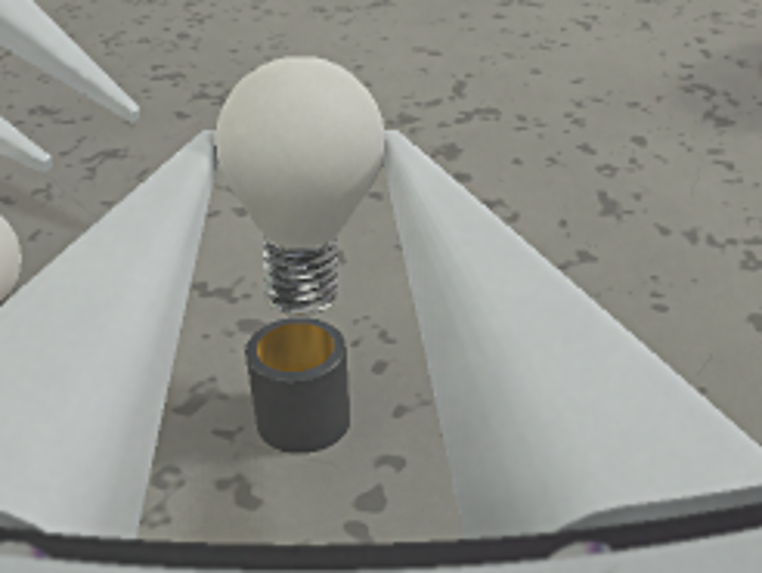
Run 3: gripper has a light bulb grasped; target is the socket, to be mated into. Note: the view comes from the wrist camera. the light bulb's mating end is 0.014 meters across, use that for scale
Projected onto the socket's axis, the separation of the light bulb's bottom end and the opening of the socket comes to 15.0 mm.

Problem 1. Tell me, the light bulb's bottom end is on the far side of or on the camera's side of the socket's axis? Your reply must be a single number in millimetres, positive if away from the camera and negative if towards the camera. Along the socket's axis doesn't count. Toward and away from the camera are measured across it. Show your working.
Leading end at (300, 298), socket at (295, 346)
Gap along the axis ≈ 15.0 mm
Pushed straight in, it lands at (306, 358)
Its miss has a component of 12.4 px towards the camera
Scale that way ≈ 3.18 px/mm
Offset = 12.4 / 3.18 = 3.9 mm
Final answer: -3.9
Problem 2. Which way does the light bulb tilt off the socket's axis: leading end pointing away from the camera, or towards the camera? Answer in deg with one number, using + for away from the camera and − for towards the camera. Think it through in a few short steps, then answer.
If it were straight, the light bulb would be seen about 53° from end-on
It's seen about 61° from end-on
Its back end leans 61 - 53 = 8° away from the camera, so its leading end points towards the camera
Final answer: -8
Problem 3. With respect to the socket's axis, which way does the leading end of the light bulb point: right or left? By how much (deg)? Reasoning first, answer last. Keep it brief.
Leading end at (300, 298)
30 mm back along its center line: (300, 149)
If it were straight, that would be at (286, 158)
The difference has a component of 15.0 px right
At about 5.74 px/mm, that's 15.0 / 5.74 = 2.6 mm
Its back end leans asin(2.6 / 30) = 5° that way, so its leading end points left
Final answer: 5 degrees left
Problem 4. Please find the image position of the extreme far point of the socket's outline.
(293, 323)
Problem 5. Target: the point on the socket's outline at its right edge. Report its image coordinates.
(333, 342)
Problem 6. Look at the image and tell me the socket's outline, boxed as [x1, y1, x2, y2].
[257, 323, 333, 372]
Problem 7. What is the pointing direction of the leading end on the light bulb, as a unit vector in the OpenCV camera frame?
[0.00, 0.97, 0.25]
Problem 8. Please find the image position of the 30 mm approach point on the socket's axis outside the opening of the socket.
(281, 222)
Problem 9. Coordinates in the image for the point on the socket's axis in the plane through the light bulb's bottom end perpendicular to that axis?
(288, 287)
